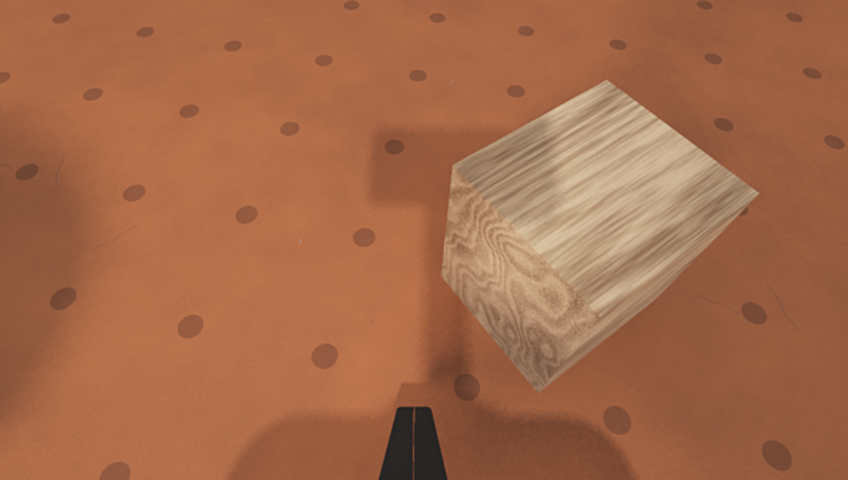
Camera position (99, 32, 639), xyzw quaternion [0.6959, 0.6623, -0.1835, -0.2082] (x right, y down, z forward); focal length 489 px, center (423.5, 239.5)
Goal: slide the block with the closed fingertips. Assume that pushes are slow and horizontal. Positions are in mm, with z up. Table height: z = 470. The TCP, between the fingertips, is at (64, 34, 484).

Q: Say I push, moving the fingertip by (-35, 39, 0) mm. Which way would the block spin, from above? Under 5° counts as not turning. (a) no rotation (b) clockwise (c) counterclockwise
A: a
